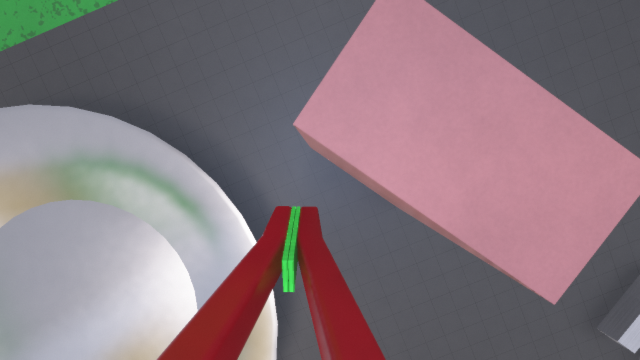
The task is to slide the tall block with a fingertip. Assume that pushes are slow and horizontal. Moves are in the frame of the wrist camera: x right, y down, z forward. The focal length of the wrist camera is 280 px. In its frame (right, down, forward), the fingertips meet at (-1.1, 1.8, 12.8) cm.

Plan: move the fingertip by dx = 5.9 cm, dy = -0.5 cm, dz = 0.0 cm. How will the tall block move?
It slides, and turns counterclockwise by about 20° (seen from above).

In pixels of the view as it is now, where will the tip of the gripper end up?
(424, 209)

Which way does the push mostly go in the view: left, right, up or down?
right

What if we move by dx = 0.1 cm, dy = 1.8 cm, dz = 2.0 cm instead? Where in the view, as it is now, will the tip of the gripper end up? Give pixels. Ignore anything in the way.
(301, 247)
